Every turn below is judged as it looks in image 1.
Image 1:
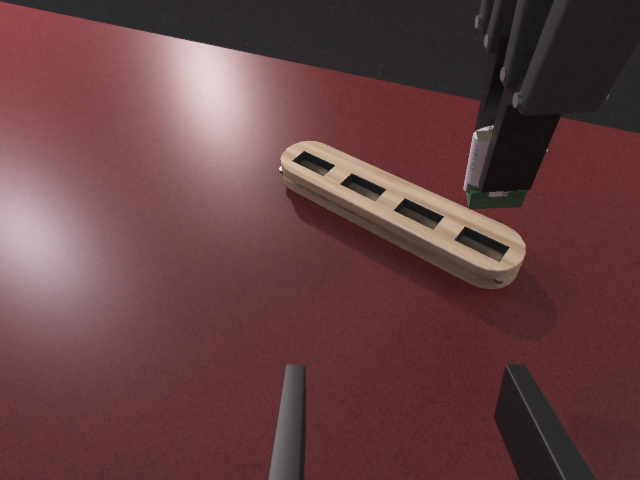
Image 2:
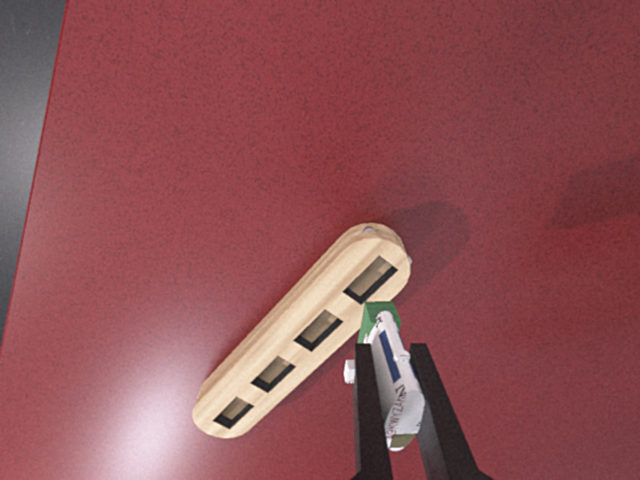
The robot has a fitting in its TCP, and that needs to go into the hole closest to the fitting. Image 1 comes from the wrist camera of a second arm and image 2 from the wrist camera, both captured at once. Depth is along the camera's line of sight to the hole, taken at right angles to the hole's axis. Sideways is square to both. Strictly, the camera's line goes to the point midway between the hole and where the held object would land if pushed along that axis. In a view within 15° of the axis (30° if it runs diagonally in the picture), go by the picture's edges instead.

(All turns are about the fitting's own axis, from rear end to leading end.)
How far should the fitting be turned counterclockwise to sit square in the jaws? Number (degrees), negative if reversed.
4
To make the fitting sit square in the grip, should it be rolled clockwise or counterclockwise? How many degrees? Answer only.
counterclockwise, 4°
